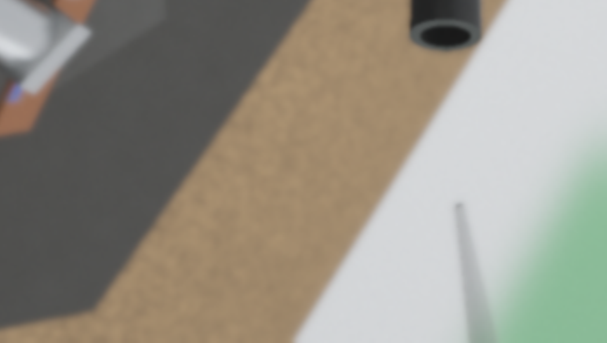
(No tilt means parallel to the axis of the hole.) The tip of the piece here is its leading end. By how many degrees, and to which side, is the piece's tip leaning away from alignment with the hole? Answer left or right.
10 degrees, left
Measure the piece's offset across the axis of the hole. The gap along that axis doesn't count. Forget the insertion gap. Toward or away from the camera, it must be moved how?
Toward the camera
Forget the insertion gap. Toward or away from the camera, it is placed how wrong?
Too far away from the camera
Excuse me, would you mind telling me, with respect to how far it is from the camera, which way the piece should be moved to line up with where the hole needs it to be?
Nearer the camera
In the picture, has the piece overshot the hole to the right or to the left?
It has overshot to the right.
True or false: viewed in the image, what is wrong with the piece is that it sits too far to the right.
True
